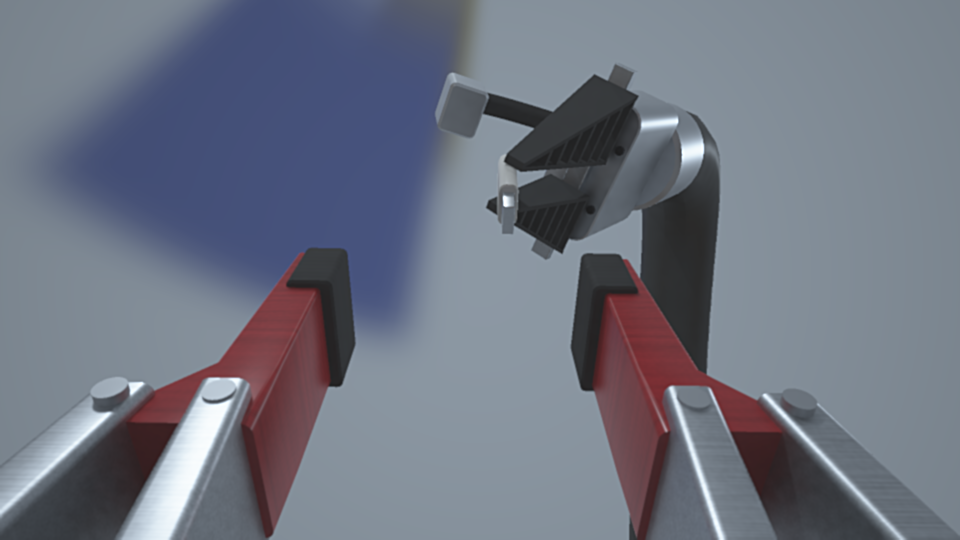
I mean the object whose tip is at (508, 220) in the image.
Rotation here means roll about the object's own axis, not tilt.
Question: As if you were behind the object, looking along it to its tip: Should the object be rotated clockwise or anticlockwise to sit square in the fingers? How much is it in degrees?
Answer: 18° anticlockwise

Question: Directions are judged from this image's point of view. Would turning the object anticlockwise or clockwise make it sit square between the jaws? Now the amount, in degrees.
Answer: 18° clockwise
